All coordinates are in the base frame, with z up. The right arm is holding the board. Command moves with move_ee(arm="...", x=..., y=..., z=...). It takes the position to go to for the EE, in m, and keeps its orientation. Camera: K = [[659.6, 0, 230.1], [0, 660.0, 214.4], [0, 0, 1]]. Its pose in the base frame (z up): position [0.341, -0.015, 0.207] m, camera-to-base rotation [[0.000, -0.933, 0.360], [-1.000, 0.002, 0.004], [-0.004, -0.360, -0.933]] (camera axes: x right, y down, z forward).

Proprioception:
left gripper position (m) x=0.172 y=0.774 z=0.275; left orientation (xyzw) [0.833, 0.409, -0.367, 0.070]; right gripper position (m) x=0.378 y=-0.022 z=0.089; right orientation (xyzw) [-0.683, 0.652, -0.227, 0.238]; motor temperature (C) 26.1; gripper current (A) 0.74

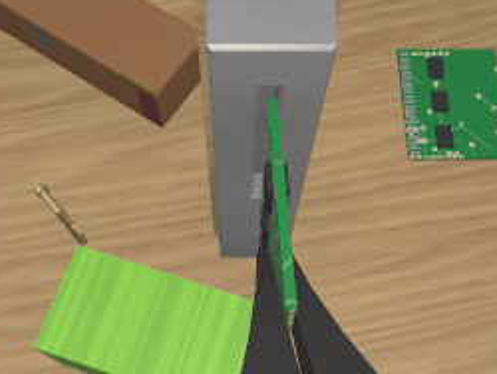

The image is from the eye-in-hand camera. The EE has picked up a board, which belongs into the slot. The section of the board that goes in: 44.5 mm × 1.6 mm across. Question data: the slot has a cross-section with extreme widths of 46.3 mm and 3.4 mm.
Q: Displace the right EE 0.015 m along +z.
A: move_ee(arm="right", x=0.378, y=-0.022, z=0.104)
